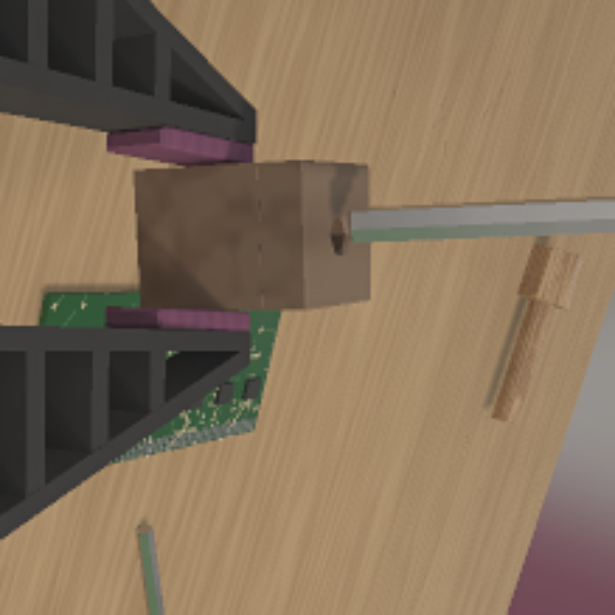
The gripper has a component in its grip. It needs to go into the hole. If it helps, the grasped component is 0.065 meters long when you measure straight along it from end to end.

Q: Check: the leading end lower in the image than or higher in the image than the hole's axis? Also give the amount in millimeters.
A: 1.0 mm higher
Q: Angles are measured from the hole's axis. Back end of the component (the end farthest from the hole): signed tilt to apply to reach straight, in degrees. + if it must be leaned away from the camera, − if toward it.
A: -19°
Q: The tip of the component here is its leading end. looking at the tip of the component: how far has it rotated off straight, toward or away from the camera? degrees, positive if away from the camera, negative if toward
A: -19°
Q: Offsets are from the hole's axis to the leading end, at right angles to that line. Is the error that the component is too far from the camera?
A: No
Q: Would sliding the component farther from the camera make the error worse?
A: No
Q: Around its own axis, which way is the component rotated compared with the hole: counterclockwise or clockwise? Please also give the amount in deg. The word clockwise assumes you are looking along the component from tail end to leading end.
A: Unclear from this view: somewhere between 15 degrees clockwise and 21 degrees counterclockwise. I'd look again from closer, or from another side.
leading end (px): x=350, y=225
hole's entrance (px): x=340, y=234
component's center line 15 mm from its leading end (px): x=478, y=220
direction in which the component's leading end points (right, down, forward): [-0.98, 0.01, 0.18]
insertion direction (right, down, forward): [-0.87, -0.07, 0.48]
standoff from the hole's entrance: 2.9 mm
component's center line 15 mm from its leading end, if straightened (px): x=470, y=221
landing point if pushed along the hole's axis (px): x=328, y=226
